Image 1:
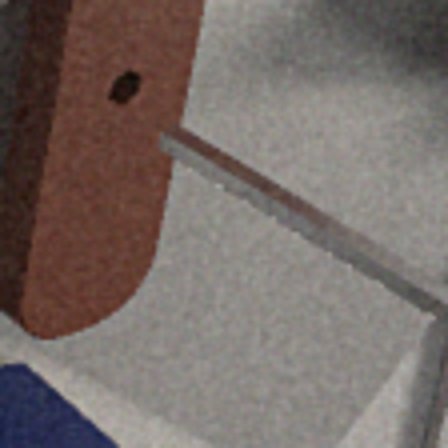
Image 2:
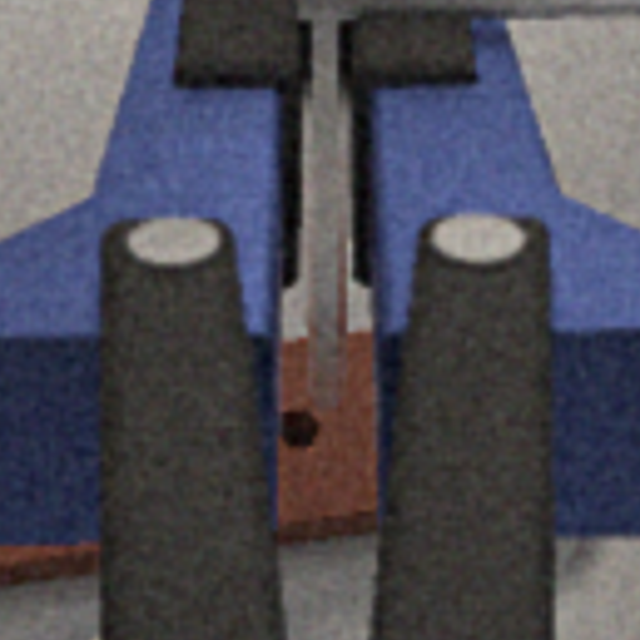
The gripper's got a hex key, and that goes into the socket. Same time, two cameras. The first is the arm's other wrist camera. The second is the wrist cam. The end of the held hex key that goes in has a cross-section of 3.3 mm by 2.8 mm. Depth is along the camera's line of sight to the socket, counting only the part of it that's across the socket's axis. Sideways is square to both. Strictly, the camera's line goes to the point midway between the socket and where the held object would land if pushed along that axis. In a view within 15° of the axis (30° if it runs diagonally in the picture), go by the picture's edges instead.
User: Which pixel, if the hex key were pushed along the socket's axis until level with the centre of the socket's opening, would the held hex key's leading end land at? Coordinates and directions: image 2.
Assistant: x=319, y=422
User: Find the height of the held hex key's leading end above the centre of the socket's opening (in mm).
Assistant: 6.7 mm
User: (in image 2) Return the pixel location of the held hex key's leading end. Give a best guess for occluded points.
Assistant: x=326, y=393
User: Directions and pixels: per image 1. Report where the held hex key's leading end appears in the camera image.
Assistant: x=169, y=137
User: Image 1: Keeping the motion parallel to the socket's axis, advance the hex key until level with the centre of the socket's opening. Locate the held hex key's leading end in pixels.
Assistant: x=125, y=104
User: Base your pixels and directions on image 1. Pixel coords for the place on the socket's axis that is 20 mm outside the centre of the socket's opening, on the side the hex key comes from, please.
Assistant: x=263, y=191
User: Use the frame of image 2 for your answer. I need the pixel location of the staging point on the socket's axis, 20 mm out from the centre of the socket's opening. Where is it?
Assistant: x=321, y=339
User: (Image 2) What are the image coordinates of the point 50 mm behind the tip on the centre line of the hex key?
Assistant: x=325, y=143
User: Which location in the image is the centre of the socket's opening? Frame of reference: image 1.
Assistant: x=125, y=88
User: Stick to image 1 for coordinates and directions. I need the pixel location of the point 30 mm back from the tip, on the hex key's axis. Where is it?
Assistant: x=391, y=271
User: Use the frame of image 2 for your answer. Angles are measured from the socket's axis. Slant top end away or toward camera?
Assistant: away
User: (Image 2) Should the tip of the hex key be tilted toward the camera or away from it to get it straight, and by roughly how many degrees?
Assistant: Toward the camera, 4°
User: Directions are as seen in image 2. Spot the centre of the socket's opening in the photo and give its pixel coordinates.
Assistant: x=298, y=429
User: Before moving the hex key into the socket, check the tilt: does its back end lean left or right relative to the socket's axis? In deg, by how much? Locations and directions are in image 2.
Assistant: Left, 5°
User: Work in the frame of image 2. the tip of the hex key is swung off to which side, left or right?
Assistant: right
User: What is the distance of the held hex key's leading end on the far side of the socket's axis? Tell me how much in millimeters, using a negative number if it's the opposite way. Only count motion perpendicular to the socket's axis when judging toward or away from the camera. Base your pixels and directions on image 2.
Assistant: 1.2
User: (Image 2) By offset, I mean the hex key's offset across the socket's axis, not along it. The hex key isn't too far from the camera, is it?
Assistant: Yes, it is.
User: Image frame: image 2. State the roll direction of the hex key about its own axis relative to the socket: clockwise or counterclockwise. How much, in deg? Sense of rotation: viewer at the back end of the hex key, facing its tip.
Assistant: Unclear from this view: probably between 29° clockwise and 4° counterclockwise. A closer look or another angle would help.
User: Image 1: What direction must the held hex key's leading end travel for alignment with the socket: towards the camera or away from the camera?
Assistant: Towards
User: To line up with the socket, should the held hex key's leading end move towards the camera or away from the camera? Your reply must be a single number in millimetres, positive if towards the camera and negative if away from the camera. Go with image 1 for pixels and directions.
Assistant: 1.6
